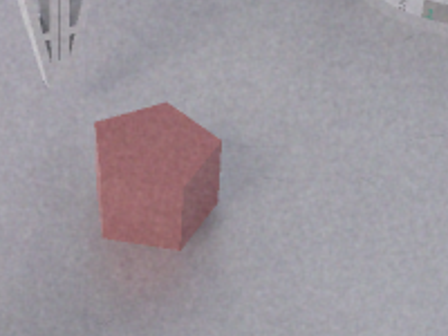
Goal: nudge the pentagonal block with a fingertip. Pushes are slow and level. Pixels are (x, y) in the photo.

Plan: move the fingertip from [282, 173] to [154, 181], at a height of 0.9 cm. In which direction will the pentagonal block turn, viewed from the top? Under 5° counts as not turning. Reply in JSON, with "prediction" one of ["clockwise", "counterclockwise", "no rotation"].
{"prediction": "no rotation"}
